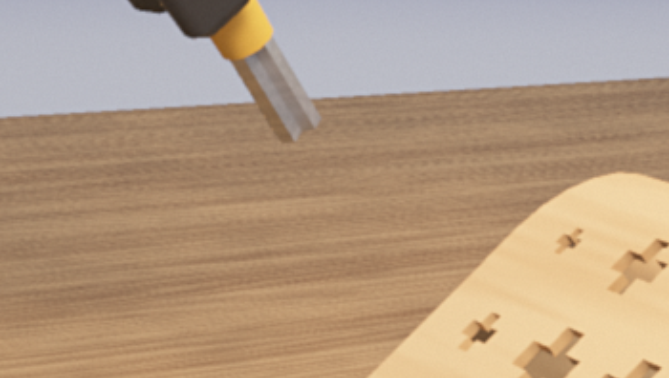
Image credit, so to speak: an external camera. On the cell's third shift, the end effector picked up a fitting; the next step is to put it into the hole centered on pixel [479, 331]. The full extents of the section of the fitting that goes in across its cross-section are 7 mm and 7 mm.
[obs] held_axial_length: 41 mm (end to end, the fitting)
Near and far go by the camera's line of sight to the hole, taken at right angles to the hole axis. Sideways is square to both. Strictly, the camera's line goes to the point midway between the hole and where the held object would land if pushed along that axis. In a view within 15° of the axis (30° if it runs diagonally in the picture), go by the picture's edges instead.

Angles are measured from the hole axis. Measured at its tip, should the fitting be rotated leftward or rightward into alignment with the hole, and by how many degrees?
Rightward, 7°

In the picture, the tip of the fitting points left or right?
left

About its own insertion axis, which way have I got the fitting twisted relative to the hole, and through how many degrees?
Counterclockwise, through 32 degrees.

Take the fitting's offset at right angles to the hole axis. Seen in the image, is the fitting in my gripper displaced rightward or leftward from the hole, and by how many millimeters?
Leftward, 1.8 mm

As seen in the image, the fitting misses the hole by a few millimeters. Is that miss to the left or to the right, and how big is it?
To the left, 1.8 mm

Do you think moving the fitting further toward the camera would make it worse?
No

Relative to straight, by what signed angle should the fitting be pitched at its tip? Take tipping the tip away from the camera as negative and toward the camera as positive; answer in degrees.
+7°
